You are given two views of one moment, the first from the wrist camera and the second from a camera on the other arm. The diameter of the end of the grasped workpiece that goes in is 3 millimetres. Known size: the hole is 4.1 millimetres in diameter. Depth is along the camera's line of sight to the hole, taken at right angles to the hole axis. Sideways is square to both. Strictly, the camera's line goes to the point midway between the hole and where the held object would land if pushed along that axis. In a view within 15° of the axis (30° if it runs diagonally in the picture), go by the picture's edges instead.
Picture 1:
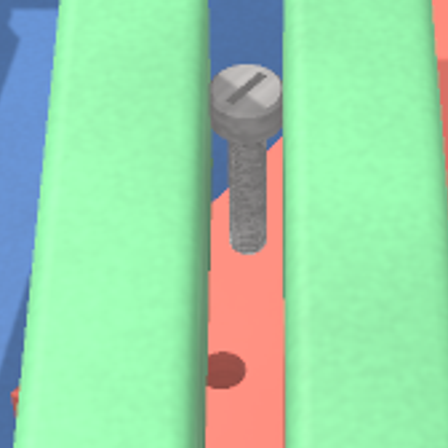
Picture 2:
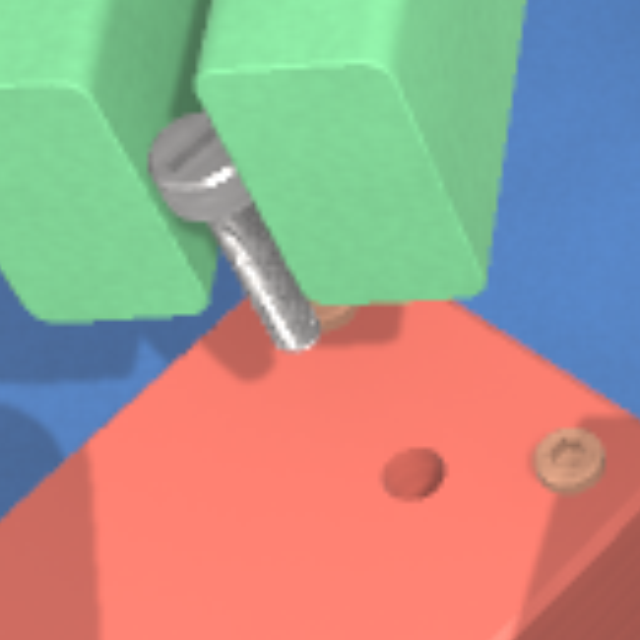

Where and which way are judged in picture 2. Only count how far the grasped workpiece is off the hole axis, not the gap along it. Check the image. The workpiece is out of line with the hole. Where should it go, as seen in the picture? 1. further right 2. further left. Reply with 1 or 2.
1
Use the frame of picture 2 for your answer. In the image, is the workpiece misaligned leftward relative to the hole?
Yes
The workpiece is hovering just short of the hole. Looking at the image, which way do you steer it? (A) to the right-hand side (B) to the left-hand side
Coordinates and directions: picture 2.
A
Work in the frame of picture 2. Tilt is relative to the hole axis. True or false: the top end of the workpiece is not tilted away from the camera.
False
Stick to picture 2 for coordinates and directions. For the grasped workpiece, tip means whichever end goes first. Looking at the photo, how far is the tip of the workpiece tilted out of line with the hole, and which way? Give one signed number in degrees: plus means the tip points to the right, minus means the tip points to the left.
2°
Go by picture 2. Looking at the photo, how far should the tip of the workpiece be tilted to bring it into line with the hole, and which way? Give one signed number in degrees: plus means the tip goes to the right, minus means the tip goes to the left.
-2°
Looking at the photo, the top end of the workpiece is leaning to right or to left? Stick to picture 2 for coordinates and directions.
left
